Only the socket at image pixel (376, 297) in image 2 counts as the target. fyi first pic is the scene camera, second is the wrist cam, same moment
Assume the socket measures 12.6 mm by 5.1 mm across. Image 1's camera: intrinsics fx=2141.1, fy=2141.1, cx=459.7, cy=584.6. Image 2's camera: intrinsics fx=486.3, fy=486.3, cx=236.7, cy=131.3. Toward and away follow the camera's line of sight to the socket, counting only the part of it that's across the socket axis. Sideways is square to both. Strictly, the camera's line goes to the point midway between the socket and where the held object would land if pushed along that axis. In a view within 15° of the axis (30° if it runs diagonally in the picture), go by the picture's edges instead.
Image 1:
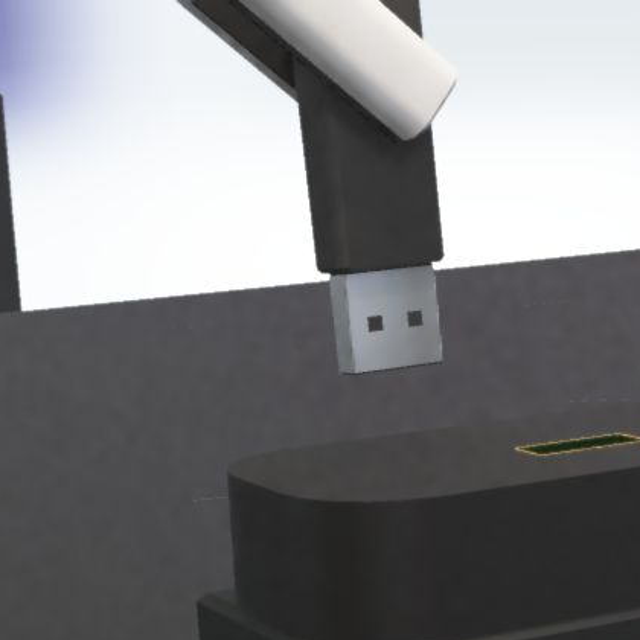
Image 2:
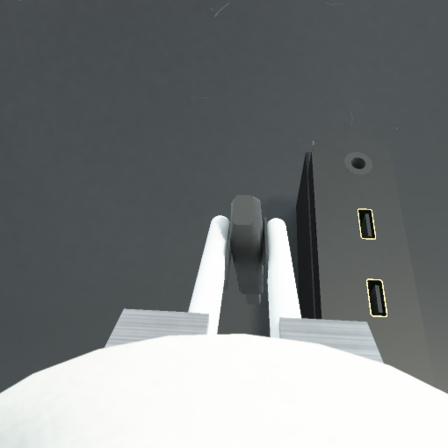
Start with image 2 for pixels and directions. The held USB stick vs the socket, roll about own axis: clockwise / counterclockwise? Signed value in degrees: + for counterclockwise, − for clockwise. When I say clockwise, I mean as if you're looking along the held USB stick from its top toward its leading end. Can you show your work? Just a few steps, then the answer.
Across its leading end, its midline runs from (247, 287) to (260, 287)
Matched to the socket, that would run from (247, 287) to (260, 287)
So it's rolled about 0°
Final answer: 0

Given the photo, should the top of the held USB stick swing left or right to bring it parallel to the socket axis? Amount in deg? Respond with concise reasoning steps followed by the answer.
Leading end at (254, 287)
50 mm back along its center line: (244, 213)
If it were straight, that would be at (259, 210)
The difference has a component of 13.3 px left
At about 3.75 px/mm, that's 13.3 / 3.75 = 3.5 mm
Its top leans asin(3.5 / 50) = 4° that way, so its leading end points right
Final answer: right, 4 degrees

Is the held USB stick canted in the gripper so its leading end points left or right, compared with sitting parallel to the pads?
right

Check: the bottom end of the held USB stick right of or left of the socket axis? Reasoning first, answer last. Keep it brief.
Leading end at (254, 287), socket at (376, 297)
Gap along the axis ≈ 3.6 mm
Pushed straight in, it lands at (253, 291)
Its miss has a component of 119.0 px left
Scale that way ≈ 2.98 px/mm
Offset = 119.0 / 2.98 = 39.9 mm
Final answer: left

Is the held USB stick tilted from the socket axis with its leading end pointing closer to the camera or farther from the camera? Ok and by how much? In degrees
farther, 3 degrees
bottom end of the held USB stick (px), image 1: (391, 368)
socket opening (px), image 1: (580, 444)
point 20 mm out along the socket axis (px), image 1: (574, 249)
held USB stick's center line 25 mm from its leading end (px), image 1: (369, 157)
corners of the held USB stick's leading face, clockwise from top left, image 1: (338, 374), (427, 362), (444, 362), (355, 375)
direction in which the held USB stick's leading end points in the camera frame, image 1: [0.10, 0.98, 0.17]
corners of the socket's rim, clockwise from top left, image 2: (367, 279), (381, 280), (386, 316), (371, 315)
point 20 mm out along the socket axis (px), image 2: (390, 272)
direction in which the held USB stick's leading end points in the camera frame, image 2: [0.08, 0.63, 0.77]
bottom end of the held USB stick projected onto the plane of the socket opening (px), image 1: (393, 398)
